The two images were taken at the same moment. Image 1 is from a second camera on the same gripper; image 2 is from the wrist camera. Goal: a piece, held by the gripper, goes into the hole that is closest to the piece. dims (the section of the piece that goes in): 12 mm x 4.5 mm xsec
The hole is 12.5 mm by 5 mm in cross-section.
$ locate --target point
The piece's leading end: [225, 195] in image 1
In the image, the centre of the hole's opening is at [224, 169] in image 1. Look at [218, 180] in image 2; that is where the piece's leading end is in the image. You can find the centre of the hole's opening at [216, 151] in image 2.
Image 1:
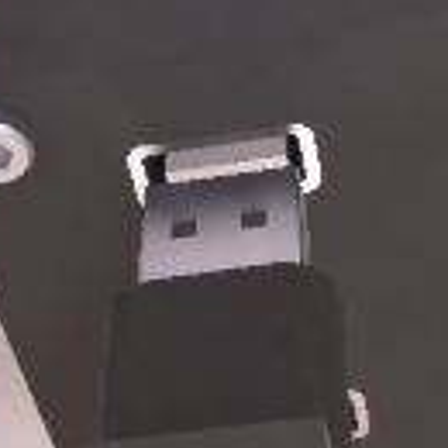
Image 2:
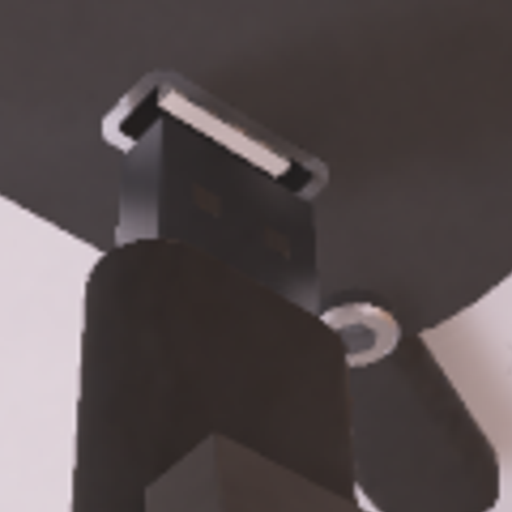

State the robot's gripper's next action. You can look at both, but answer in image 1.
It's lined up and straight, so slide it straight in.
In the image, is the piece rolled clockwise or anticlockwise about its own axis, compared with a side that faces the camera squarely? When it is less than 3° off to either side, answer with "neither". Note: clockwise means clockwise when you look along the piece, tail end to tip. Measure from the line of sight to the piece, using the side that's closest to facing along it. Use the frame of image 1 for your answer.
Anticlockwise
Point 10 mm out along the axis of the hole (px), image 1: [224, 258]
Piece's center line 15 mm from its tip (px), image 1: [224, 336]
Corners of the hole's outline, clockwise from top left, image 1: [139, 156], [298, 133], [308, 181], [153, 203]
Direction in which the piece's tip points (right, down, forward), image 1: [0.00, -0.74, 0.68]
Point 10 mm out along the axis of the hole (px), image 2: [217, 260]
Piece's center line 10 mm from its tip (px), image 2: [219, 293]
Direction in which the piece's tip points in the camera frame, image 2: [0.00, -0.74, 0.68]
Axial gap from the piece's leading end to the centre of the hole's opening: 2.9 mm
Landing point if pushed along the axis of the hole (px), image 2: [218, 150]
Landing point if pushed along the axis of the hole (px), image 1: [225, 170]
